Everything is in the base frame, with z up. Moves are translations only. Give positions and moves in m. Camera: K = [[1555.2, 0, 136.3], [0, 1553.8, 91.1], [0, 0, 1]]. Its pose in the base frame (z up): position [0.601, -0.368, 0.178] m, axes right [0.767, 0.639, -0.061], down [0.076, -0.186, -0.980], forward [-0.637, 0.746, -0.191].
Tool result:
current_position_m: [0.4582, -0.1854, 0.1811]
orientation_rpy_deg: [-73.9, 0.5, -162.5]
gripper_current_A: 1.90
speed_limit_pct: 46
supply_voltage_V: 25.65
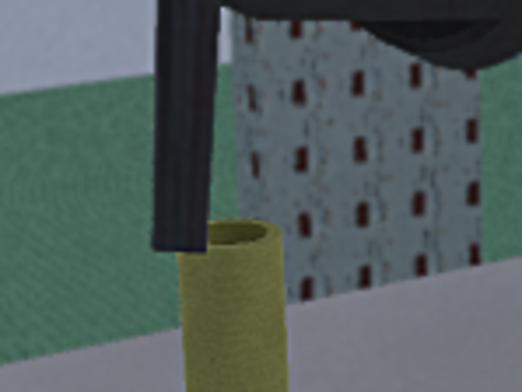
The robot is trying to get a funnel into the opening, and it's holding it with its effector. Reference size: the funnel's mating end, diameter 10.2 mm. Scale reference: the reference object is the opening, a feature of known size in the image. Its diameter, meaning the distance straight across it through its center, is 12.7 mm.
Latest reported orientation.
[-73.9, 0.5, -162.5]
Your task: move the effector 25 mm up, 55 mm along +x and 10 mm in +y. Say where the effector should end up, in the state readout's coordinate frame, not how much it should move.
[0.5132, -0.1754, 0.2061]
